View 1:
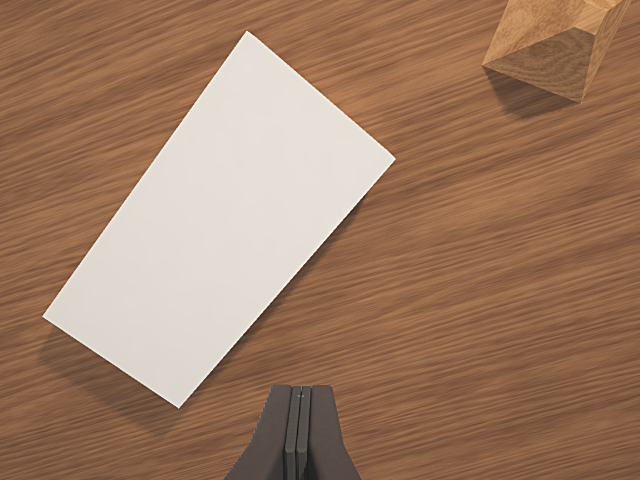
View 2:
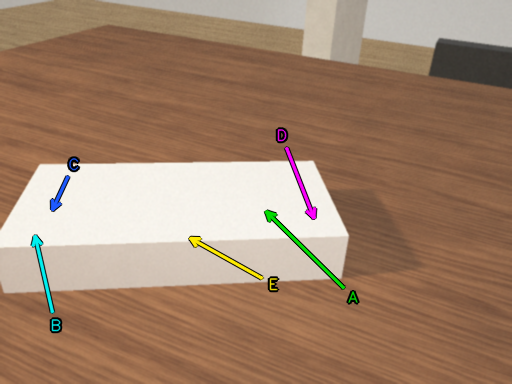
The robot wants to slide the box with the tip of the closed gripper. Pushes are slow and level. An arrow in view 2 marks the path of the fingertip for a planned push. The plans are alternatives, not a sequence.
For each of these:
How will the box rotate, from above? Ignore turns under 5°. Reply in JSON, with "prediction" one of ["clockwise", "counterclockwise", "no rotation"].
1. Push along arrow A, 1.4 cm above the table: {"prediction": "counterclockwise"}
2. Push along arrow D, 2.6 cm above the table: {"prediction": "clockwise"}
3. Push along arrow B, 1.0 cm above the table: {"prediction": "clockwise"}
